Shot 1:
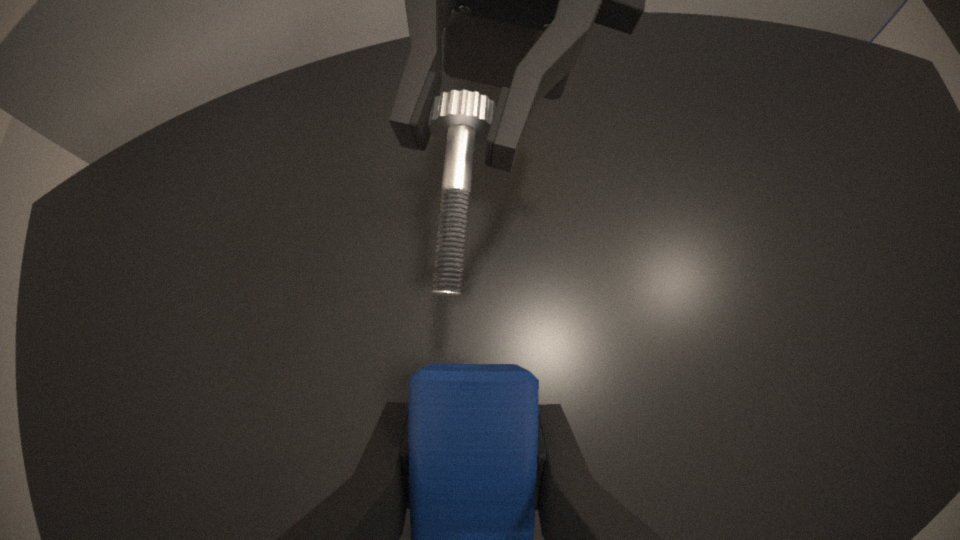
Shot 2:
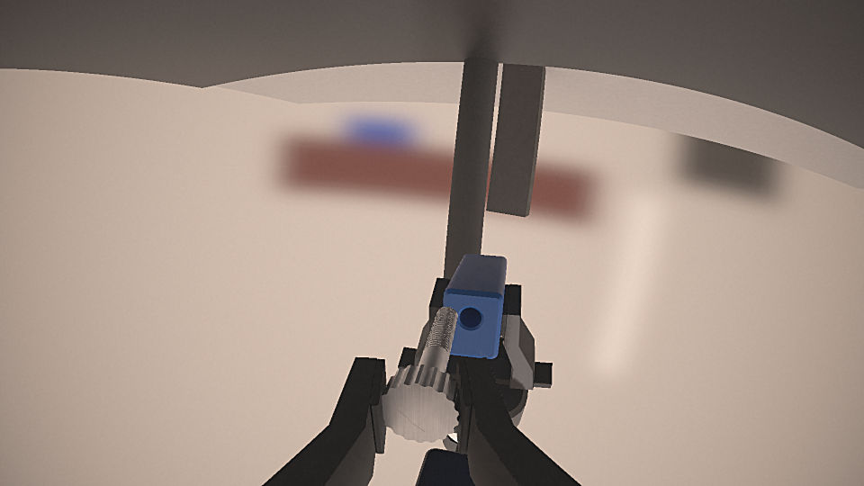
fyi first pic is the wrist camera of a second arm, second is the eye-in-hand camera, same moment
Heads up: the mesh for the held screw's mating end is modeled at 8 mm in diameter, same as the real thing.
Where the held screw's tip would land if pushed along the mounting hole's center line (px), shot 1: [445, 363]

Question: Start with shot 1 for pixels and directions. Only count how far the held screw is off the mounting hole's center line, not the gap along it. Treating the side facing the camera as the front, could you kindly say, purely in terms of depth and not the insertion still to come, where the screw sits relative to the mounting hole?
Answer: Behind it

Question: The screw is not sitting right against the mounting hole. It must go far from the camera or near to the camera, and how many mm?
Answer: Near to the camera, by 8.6 mm.
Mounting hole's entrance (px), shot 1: [471, 366]
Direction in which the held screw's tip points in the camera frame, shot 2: [0.16, -0.25, 0.95]
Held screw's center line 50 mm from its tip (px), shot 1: [463, 118]

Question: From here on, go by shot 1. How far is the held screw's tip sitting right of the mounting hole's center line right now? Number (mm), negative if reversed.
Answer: -6.4

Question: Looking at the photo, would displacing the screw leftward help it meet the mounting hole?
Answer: No
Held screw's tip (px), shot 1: [446, 294]
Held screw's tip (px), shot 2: [447, 316]
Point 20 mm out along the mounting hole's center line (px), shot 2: [463, 341]
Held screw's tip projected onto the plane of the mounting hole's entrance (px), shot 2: [455, 298]
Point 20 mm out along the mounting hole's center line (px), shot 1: [472, 280]

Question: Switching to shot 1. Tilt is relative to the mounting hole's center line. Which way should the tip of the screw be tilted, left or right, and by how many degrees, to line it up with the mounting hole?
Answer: Right, 3.5 degrees
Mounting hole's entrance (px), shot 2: [470, 318]
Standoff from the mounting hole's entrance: 17.5 mm
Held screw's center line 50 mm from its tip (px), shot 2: [421, 405]

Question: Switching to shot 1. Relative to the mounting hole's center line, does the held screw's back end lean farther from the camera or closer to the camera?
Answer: Closer
